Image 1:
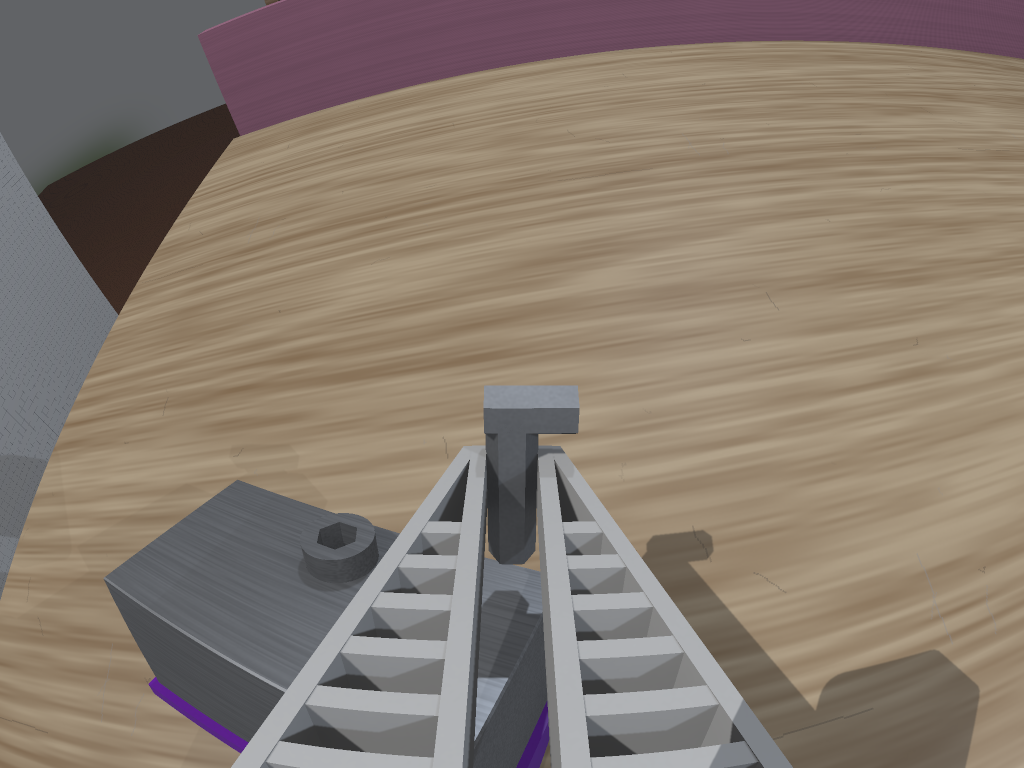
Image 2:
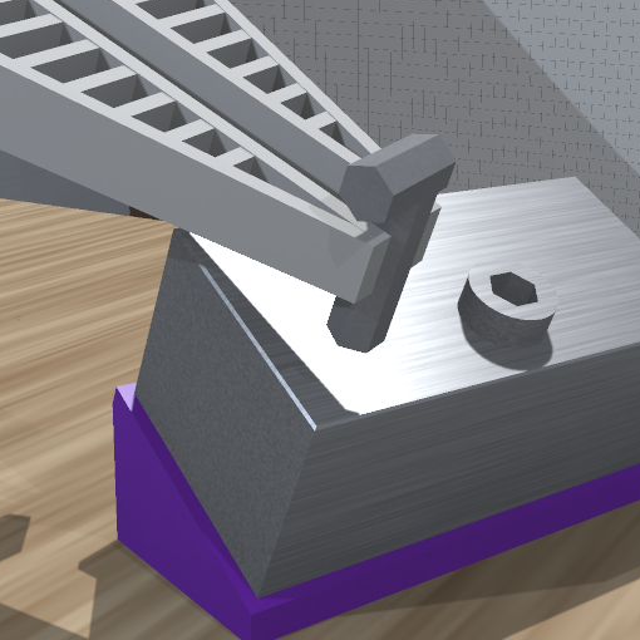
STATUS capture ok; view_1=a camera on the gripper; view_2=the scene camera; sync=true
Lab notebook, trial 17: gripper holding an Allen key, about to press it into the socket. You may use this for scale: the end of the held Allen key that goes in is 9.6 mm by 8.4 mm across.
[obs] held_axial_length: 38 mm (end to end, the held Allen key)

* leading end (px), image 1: (512, 552)
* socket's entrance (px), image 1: (337, 535)
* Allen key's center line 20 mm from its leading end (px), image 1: (512, 471)
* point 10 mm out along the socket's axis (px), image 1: (330, 499)
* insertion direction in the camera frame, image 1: [0.00, 0.92, 0.40]
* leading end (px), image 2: (354, 335)
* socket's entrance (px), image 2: (513, 288)
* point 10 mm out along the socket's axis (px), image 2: (531, 246)
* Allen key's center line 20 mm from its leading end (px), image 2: (388, 237)
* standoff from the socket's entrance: 3.6 mm
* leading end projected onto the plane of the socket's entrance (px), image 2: (348, 352)
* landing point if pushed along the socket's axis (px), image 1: (512, 565)
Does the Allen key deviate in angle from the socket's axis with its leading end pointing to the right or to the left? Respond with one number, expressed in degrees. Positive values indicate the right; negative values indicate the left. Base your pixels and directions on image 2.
0
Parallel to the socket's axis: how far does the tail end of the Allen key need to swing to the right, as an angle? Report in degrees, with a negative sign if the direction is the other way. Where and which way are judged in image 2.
0
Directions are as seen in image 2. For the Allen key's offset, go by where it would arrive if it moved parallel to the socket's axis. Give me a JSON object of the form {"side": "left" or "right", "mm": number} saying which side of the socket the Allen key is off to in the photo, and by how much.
{"side": "left", "mm": 22.8}
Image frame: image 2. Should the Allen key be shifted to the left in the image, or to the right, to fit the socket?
It should be shifted to the right.
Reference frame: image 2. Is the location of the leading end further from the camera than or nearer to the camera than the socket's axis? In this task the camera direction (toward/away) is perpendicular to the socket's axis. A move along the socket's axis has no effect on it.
nearer
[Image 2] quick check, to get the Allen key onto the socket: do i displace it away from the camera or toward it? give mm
away from the camera, 33.9 mm
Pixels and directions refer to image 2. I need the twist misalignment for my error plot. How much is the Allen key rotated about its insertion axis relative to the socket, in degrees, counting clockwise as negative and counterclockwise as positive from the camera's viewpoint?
21°
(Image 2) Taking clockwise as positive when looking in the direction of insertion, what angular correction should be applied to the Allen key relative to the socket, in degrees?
21°
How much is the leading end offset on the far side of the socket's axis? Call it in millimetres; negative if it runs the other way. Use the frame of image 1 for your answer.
-16.6
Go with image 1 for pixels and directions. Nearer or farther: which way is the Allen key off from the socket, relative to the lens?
Nearer
